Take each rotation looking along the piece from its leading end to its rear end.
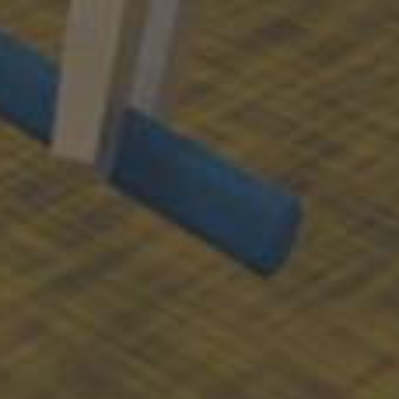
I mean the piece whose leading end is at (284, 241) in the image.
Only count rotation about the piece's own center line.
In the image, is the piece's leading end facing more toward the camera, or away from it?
toward
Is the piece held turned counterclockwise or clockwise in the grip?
counterclockwise
